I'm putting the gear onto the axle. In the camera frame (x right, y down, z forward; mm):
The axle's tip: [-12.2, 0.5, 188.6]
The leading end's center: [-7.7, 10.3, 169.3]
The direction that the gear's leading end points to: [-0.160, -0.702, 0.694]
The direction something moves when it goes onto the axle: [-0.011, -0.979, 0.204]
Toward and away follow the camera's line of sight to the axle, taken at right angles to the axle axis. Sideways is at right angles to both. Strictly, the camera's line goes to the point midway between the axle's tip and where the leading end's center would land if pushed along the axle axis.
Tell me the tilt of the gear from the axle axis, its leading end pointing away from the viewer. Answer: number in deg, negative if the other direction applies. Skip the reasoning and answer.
+33
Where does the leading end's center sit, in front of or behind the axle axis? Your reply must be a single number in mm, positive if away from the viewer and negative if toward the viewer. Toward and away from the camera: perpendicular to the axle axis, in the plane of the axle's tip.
-17.2
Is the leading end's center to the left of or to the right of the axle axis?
right
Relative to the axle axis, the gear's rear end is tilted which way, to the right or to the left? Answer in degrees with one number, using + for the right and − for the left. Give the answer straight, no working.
+7
